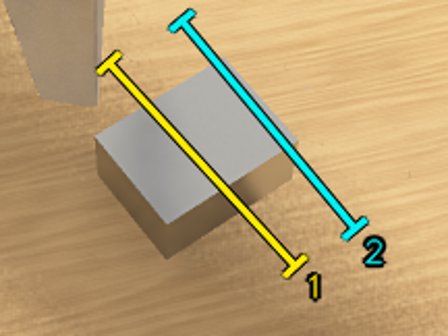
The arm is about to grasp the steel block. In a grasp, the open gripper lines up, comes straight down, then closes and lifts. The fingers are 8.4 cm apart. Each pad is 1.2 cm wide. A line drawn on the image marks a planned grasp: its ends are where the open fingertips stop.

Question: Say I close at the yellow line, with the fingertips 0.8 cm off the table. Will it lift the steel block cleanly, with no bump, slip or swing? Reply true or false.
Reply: true
